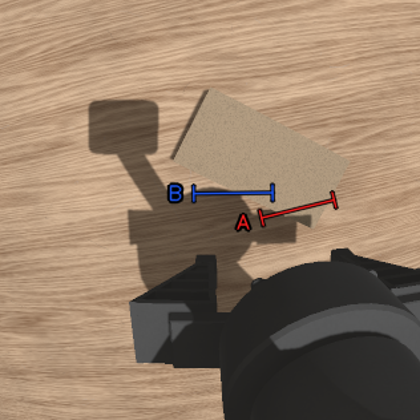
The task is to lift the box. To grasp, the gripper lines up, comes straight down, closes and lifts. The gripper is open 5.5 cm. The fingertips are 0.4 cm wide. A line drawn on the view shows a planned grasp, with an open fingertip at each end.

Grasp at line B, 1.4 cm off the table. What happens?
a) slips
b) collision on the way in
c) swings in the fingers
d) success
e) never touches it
b
